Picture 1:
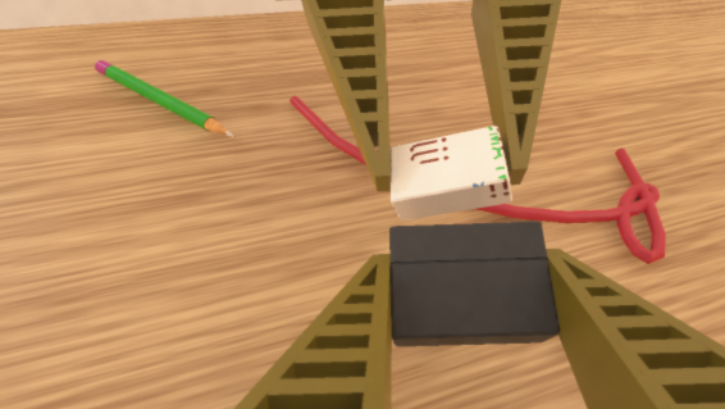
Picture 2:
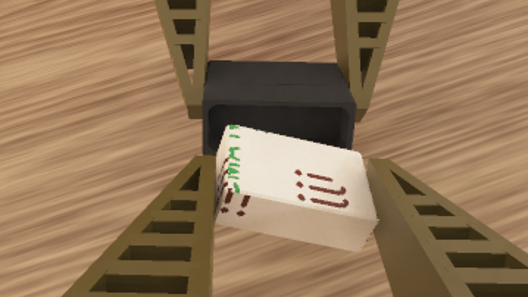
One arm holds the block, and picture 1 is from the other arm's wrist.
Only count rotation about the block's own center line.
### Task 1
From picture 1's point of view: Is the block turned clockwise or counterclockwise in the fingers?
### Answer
Counterclockwise
